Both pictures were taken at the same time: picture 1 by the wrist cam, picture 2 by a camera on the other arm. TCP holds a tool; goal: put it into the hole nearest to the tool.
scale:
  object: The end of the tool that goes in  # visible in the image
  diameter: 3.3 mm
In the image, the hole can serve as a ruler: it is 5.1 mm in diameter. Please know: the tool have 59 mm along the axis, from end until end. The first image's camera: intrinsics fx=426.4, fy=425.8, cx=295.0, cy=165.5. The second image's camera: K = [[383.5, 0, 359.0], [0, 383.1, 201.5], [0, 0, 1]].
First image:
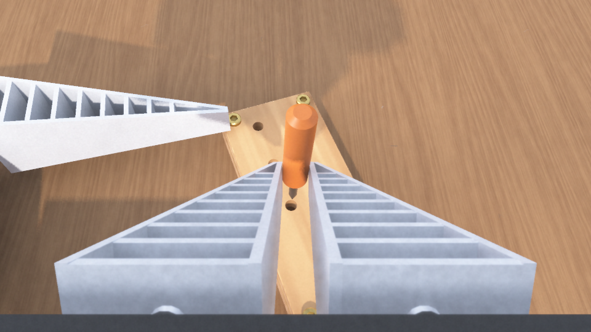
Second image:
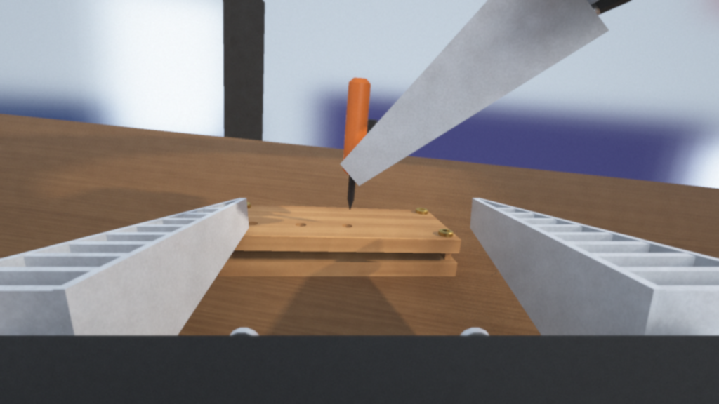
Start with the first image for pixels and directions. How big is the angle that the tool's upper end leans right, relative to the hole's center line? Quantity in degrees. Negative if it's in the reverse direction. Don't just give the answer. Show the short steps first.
Lower end at (292, 198)
50 mm back along its center line: (300, 129)
If it were straight, that would be at (300, 129)
The difference has a component of 0.3 px left
At about 3.26 px/mm, that's 0.3 / 3.26 = 0.1 mm
Its upper end leans asin(0.1 / 50) = 0° that way
Final answer: 0
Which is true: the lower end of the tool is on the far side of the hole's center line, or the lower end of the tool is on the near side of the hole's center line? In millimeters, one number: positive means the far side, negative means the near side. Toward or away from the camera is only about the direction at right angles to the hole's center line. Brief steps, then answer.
The first image: lower end at (292, 198), hole at (291, 205)
The second image: lower end at (349, 209), hole at (347, 225)
Let g be the gap along the axis, d the offset away from the first image's camera, and s the offset to the right in the first image
s ≈ 0.1 mm
In the first image it looks 2.8 mm out along the axis: 0.41 g + 0.91 d = 2.8
In the second image it looks 7.7 mm out along the axis: 0.95 g + 0.1 d + 0.3 s = 7.7
Solving: g = 8.1 mm, d = -0.6 mm
Final answer: -0.6
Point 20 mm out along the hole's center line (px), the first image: (293, 183)
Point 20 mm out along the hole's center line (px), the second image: (350, 184)
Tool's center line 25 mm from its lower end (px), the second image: (354, 156)
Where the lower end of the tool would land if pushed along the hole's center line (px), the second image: (348, 225)
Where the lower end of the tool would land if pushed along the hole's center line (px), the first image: (291, 206)
